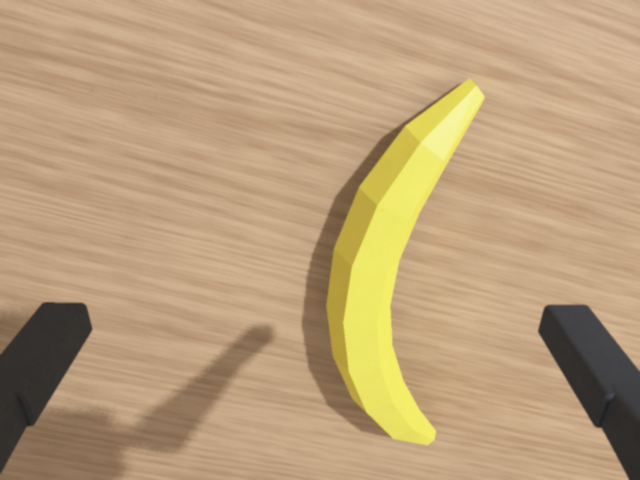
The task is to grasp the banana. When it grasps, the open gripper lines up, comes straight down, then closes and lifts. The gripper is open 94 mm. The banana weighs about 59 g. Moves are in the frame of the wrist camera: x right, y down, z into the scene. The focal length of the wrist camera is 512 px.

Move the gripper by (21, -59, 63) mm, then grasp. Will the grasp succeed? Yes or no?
No

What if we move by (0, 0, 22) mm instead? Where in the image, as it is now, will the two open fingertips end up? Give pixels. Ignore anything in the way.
(129, 303) and (503, 305)
